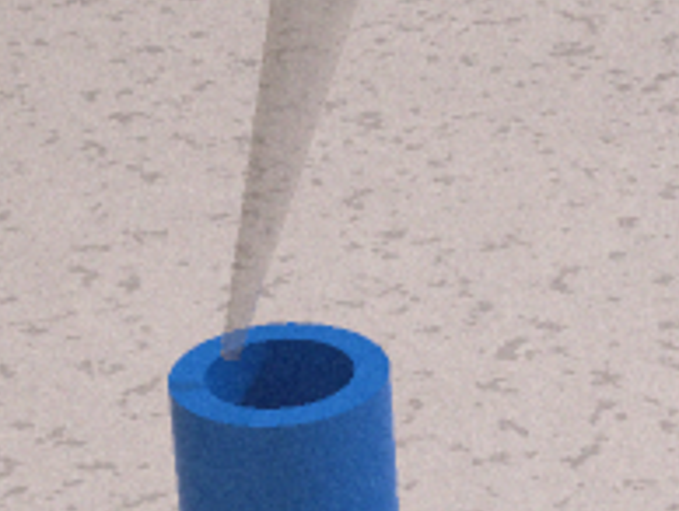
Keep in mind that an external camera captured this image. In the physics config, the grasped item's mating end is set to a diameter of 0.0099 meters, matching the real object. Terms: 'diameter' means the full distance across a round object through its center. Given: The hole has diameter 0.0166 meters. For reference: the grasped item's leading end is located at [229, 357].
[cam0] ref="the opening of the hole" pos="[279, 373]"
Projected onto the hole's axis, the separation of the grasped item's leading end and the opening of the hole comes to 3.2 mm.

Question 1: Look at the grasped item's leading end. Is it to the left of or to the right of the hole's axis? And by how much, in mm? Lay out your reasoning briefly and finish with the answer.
Tip at [229, 357], hole at [279, 373]
Gap along the axis ≈ 3.2 mm
Pushed straight in, it lands at [231, 383]
Its miss has a component of 48.3 px to the left
Scale that way ≈ 9.17 px/mm
Offset = 48.3 / 9.17 = 5.3 mm
So: left, 5.3 mm
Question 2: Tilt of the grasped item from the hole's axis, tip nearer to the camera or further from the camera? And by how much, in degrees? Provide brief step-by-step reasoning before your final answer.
If it were straight, the grasped item would be seen about 63° from end-on
It's seen about 70° from end-on
Its top leans 70 - 63 = 7° further from the camera, so its tip points nearer to the camera
So: nearer, 7°
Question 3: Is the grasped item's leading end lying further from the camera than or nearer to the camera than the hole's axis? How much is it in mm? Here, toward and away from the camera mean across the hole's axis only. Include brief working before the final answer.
Tip at [229, 357], hole at [279, 373]
Gap along the axis ≈ 3.2 mm
Pushed straight in, it lands at [231, 383]
Its miss has a component of 6.2 px nearer to the camera
Scale that way ≈ 4.22 px/mm
Offset = 6.2 / 4.22 = 1.5 mm
So: nearer, 1.5 mm
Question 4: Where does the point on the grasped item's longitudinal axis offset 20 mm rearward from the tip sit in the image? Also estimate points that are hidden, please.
[270, 186]
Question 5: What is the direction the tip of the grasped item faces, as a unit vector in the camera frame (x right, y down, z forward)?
[-0.24, 0.93, 0.26]
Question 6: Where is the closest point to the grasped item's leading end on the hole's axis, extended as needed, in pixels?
[277, 347]
